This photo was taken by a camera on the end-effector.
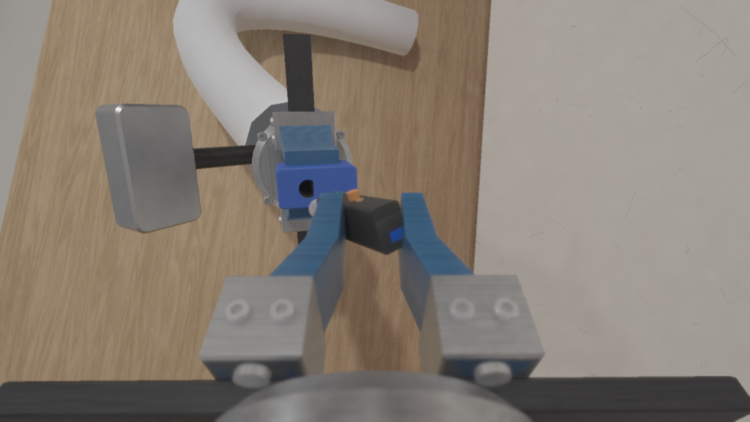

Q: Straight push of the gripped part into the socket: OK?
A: Not yet. Swing the gripped part's rear end 17° left and 6° down in the image, pivoting on its leading end. Roll it 13° clockwise, as seen from its rear end. Move the gripped part 2.0 mm left and 4.5 mm up in the image. Then push it straight in.

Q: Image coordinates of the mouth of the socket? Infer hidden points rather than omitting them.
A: (308, 188)

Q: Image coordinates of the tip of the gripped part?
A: (317, 208)

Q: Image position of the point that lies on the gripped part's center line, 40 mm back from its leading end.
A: (377, 224)

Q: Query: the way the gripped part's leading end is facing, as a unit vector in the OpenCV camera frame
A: [-0.53, -0.11, 0.84]

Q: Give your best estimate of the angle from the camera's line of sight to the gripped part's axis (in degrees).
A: 24°

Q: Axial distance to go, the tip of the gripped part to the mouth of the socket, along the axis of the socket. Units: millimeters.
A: Unclear when looking along the axis: roughly 3 to 18 mm. A side view would settle it.

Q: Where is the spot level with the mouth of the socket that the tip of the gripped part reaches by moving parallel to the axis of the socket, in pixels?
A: (313, 199)

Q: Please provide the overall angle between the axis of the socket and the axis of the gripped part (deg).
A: 18°
